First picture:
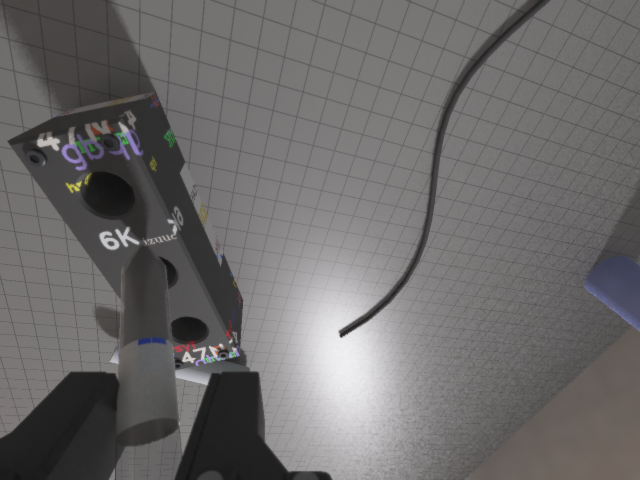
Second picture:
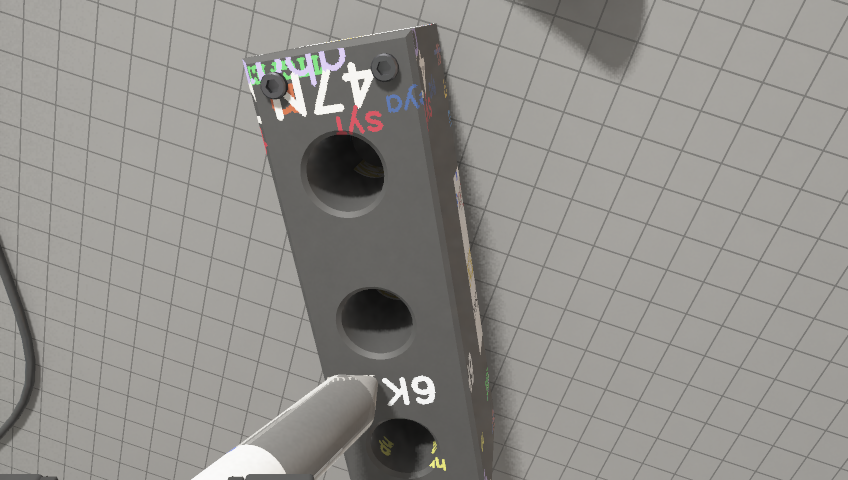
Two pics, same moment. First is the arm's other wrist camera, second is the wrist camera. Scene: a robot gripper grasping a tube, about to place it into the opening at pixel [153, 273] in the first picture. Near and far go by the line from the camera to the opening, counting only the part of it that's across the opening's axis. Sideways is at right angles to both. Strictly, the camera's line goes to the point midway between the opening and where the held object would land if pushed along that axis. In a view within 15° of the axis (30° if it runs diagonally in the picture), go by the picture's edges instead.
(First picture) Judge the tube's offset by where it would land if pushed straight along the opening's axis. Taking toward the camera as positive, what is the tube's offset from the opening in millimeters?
12 mm
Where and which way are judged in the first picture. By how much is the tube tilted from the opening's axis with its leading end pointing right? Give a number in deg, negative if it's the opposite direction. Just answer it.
-17
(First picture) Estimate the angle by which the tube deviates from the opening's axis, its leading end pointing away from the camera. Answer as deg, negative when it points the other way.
-2
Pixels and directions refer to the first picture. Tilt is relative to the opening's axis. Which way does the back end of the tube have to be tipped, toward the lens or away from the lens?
Toward the lens
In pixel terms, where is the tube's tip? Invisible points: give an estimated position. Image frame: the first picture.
[143, 246]
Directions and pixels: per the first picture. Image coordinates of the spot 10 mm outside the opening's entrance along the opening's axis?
[145, 292]
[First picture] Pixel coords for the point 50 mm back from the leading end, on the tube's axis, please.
[147, 389]
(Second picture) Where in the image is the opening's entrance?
[375, 323]
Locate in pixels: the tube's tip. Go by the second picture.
[371, 383]
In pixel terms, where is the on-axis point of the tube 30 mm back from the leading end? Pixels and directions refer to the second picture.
[292, 451]
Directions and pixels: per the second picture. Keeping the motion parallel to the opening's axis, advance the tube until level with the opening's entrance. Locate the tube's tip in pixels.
[373, 377]
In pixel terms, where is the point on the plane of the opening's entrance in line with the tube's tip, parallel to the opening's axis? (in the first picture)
[145, 243]
